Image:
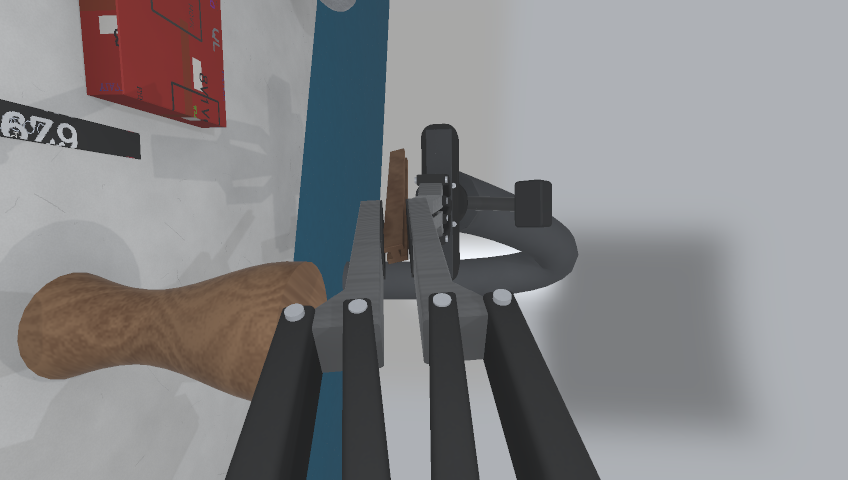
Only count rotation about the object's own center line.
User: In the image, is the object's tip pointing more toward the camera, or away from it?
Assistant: Away

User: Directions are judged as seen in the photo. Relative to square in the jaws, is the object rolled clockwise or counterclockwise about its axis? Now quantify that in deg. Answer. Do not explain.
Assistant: Counterclockwise, 15°

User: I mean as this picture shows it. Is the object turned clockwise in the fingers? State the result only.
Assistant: No
